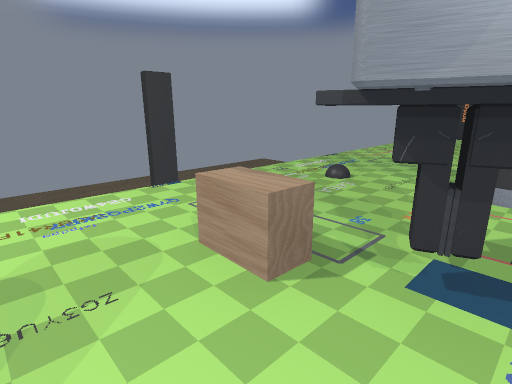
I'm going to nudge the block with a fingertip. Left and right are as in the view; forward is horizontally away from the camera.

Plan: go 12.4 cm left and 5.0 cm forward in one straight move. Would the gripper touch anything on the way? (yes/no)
yes
